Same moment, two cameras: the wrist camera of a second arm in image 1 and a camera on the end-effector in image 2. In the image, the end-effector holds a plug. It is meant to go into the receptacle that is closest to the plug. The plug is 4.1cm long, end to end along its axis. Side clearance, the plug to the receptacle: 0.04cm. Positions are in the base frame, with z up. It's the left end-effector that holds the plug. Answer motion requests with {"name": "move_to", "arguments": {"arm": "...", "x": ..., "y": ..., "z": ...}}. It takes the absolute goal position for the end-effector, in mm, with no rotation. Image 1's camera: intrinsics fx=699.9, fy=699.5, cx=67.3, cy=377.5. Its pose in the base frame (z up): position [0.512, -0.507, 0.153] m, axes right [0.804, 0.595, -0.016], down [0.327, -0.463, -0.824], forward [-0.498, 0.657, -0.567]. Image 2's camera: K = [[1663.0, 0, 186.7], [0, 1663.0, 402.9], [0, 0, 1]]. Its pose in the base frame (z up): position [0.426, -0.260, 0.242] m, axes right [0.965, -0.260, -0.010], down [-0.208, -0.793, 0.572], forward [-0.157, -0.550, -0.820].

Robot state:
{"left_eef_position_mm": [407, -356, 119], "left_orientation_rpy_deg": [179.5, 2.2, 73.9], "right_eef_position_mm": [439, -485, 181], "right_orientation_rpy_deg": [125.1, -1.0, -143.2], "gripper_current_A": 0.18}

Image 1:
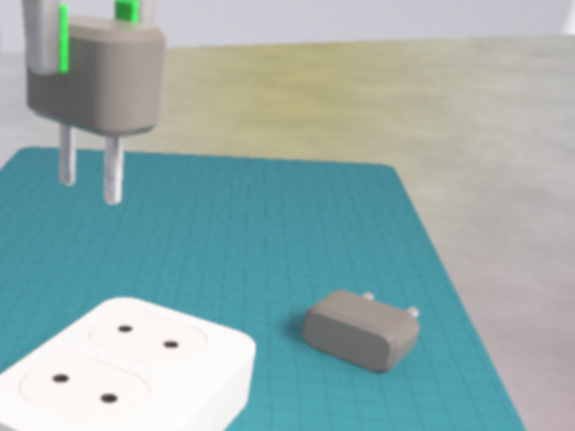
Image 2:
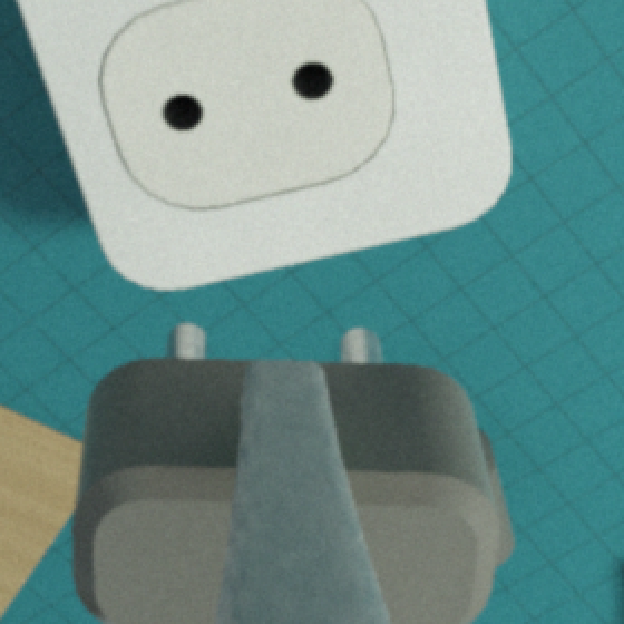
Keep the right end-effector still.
{"name": "move_to", "arguments": {"arm": "right", "x": 439, "y": -485, "z": 181}}
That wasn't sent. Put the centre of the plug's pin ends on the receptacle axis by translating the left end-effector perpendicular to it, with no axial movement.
{"name": "move_to", "arguments": {"arm": "left", "x": 405, "y": -356, "z": 119}}
